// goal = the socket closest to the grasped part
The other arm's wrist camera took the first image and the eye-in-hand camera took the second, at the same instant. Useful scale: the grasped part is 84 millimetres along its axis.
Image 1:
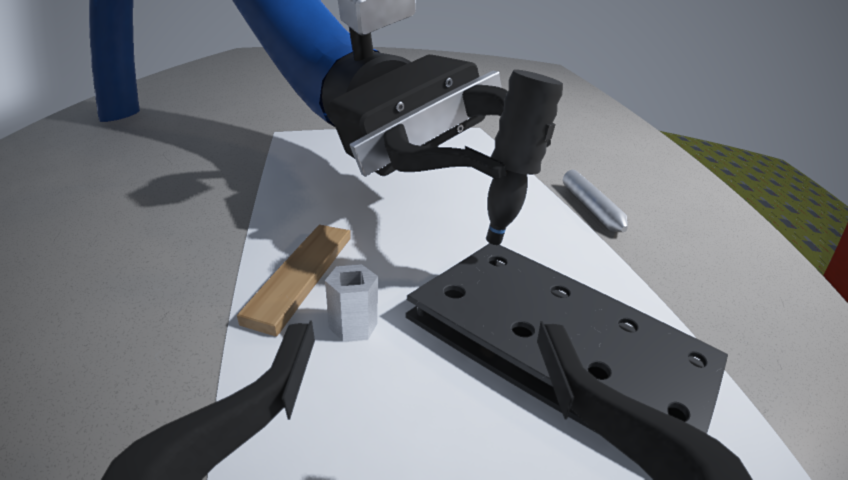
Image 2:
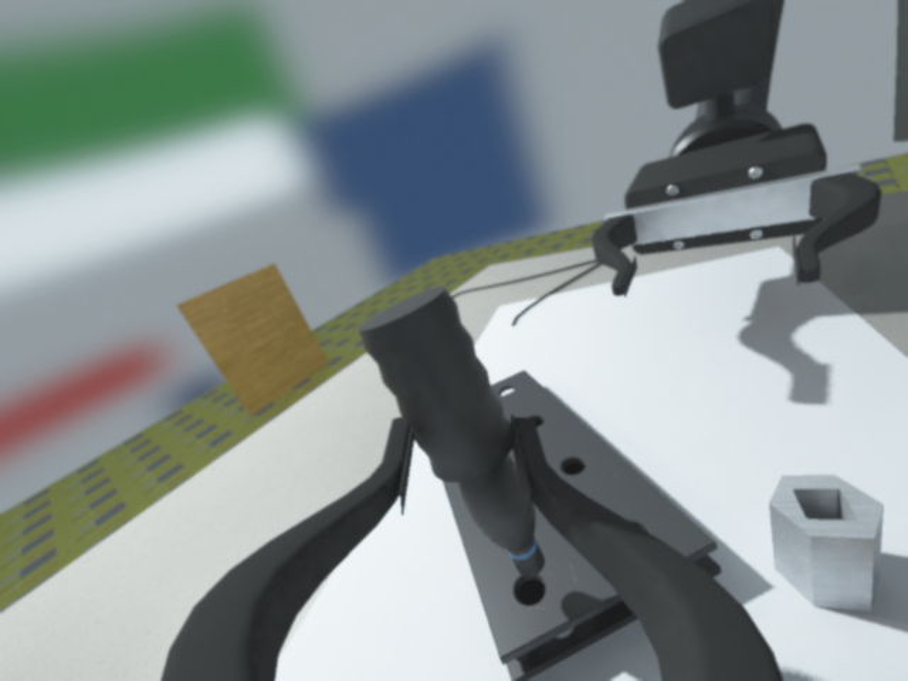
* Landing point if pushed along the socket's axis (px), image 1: (490, 261)
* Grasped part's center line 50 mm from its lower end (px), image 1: (519, 147)
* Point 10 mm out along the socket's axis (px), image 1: (500, 244)
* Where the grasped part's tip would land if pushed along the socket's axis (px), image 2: (542, 590)
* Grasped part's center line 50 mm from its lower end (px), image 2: (460, 424)
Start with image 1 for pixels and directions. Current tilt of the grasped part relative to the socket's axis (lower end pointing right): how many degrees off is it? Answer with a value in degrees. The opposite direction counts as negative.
-6
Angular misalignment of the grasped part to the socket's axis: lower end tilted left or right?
Left
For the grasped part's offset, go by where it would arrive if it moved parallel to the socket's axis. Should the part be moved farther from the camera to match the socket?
Yes
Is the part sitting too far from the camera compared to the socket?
No
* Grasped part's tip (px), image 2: (531, 563)
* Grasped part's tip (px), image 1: (493, 240)
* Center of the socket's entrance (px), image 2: (529, 588)
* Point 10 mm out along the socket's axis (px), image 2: (520, 567)
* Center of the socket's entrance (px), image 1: (497, 260)
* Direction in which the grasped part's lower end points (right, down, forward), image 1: [-0.16, 0.83, 0.53]
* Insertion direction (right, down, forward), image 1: [-0.06, 0.86, 0.51]
